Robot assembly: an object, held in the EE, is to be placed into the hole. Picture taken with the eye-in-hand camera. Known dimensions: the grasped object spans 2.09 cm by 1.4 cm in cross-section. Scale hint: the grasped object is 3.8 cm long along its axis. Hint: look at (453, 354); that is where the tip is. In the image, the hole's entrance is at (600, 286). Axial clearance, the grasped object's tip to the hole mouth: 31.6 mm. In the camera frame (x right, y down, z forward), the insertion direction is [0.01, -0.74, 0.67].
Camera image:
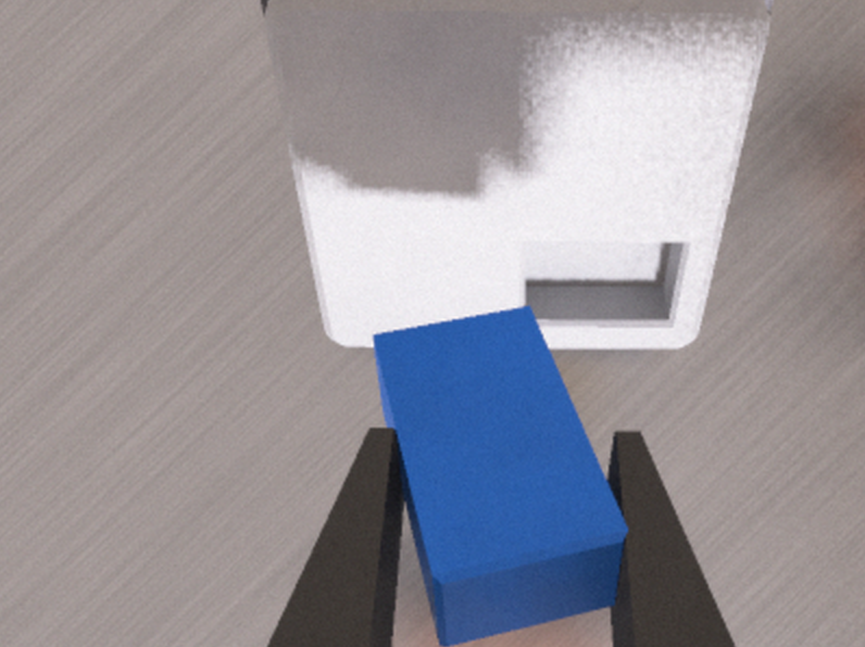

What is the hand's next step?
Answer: Swing the object's rear end 16° to the left and 4° further from the camera, pivoting on its tip. Shift the object 22.5 mm to the right and 19.6 mm further from the camera. Then guide it straight in.
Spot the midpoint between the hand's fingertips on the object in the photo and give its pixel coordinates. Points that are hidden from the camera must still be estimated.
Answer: (504, 464)
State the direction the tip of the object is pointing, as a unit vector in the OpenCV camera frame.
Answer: [-0.26, -0.66, 0.71]
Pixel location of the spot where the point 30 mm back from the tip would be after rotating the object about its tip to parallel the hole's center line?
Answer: (442, 554)
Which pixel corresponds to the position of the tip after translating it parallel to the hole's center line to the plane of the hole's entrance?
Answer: (461, 201)
